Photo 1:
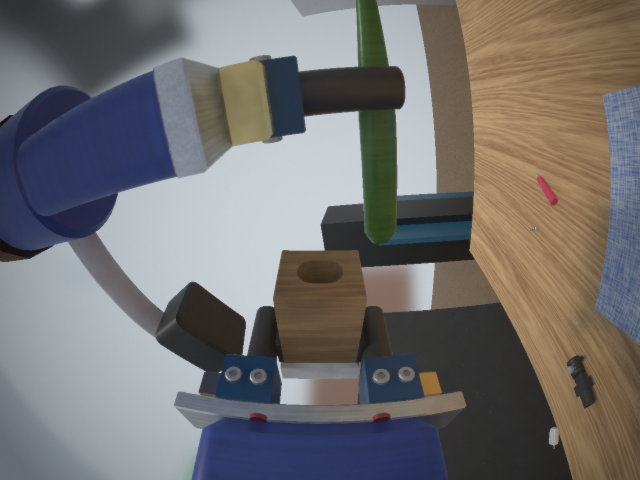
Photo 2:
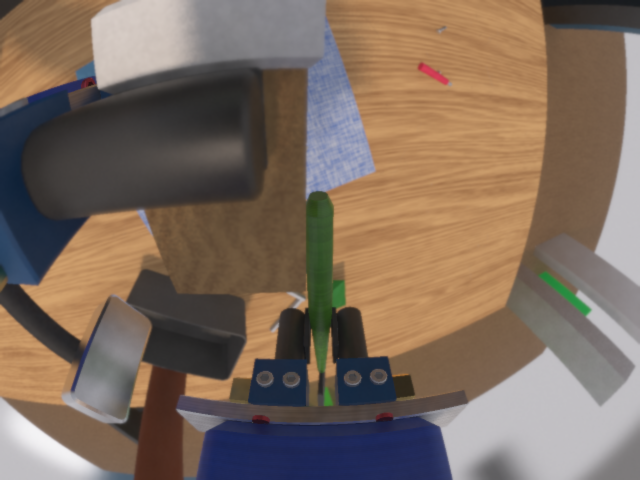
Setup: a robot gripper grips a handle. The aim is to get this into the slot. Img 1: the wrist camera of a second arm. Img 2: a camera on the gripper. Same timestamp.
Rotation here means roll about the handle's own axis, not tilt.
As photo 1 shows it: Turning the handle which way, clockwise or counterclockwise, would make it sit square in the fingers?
Clockwise
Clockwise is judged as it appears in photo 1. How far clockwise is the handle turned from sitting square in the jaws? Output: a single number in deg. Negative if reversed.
-3.7
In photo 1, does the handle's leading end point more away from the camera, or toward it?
Away
